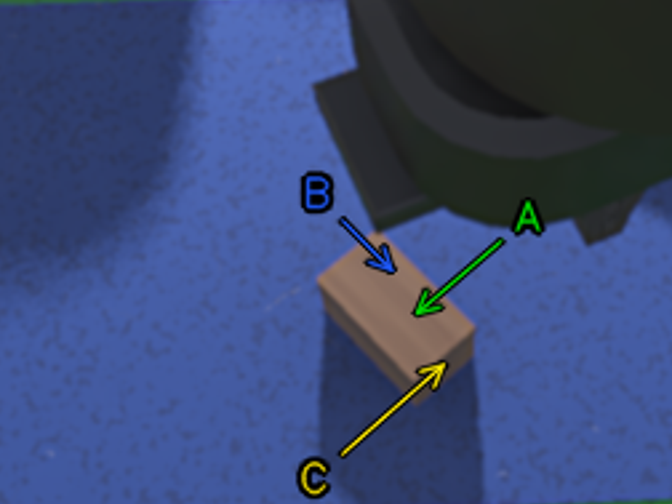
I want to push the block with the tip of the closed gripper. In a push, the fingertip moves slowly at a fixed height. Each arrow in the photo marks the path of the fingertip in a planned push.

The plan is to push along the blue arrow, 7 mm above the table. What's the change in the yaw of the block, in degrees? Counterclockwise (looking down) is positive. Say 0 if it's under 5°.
-17
